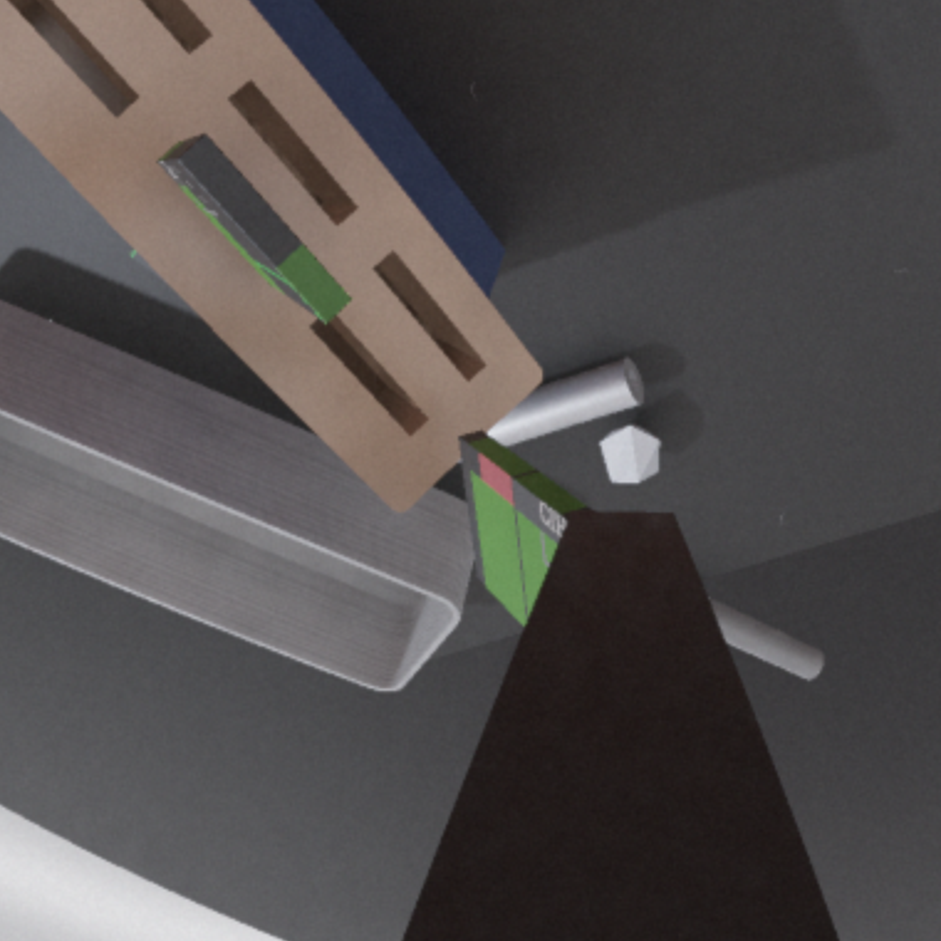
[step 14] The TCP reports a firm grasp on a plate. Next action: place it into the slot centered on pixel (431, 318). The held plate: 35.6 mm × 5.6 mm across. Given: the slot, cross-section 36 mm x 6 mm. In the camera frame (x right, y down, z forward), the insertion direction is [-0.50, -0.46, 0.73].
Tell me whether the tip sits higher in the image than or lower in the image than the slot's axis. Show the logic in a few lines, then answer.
Tip at (478, 505), slot at (431, 318)
Gap along the axis ≈ 14.2 mm
Pushed straight in, it lands at (455, 484)
Its miss has a component of 168.9 px toward the bottom of the picture
Scale that way ≈ 4.12 px/mm
Offset = 168.9 / 4.12 = 41.0 mm
Final answer: Lower
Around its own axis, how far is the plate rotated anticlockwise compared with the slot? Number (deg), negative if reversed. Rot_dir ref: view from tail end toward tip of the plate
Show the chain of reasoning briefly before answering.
Across its tip, its midline runs from (467, 508) to (490, 502)
Matched to the slot, that would run from (469, 514) to (487, 496)
So it's rolled about 31° clockwise
Final answer: -31
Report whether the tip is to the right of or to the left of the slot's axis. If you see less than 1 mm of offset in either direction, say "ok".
Right
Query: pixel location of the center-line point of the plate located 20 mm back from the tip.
(517, 540)
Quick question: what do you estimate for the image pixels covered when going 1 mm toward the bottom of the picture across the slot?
4.4
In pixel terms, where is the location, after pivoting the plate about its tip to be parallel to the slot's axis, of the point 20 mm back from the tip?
(517, 540)
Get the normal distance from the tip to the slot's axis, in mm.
41.1 mm
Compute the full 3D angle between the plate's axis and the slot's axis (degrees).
0 deg
